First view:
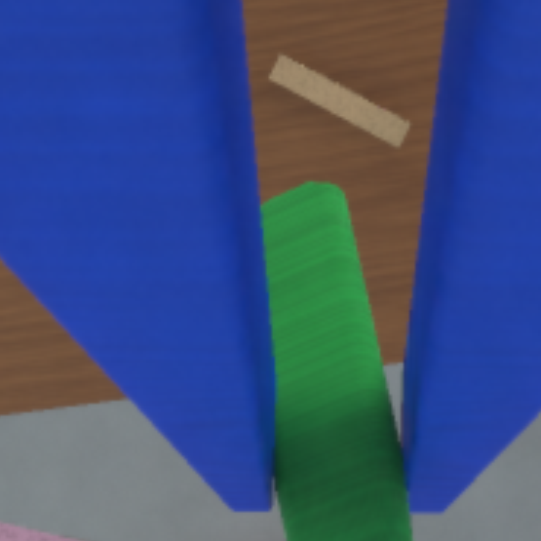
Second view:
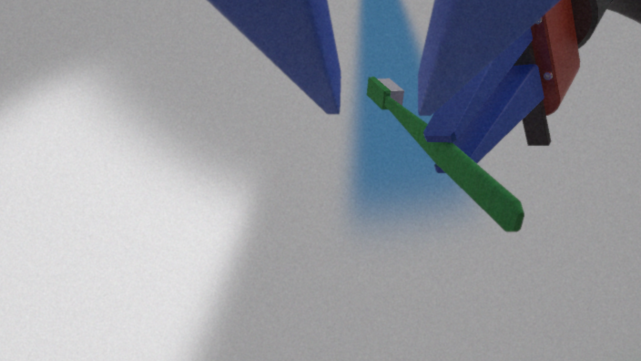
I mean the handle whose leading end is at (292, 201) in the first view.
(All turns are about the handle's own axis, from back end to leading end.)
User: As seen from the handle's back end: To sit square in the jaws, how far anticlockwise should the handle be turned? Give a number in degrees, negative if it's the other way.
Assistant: -24

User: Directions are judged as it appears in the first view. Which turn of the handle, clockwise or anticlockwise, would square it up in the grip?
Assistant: clockwise

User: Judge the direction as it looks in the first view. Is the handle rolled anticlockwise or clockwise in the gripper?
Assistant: anticlockwise

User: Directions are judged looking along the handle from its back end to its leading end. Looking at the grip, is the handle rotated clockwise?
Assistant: no
